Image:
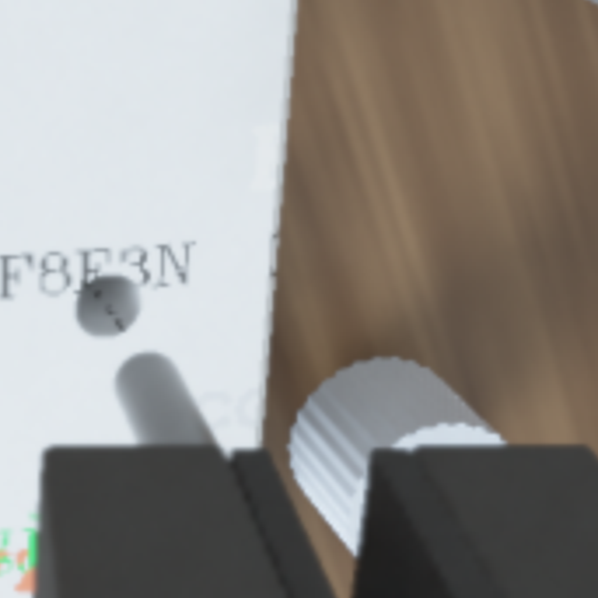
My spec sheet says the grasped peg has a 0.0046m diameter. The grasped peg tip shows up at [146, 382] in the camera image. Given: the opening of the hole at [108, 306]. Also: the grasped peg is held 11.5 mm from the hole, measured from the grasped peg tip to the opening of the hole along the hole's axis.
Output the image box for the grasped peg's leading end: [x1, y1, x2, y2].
[112, 350, 180, 414]
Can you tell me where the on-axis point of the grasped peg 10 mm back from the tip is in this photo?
[171, 432]
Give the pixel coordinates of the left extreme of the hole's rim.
[74, 308]
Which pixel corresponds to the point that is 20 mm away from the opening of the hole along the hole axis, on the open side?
[193, 420]
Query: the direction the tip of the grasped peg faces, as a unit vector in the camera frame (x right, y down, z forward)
[0.00, -0.35, 0.94]
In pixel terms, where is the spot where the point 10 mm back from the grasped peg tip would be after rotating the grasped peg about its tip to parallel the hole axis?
[191, 444]
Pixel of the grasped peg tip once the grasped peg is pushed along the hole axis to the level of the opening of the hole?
[100, 319]
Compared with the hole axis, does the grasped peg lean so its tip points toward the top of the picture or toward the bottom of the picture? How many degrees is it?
5.0 degrees down
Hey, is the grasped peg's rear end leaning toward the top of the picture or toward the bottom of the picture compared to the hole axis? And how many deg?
5.0 degrees up
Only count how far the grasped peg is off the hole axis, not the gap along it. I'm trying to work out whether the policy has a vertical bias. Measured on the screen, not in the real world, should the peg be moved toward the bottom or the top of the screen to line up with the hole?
Top
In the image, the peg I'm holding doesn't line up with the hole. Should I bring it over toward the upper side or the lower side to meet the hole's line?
upper
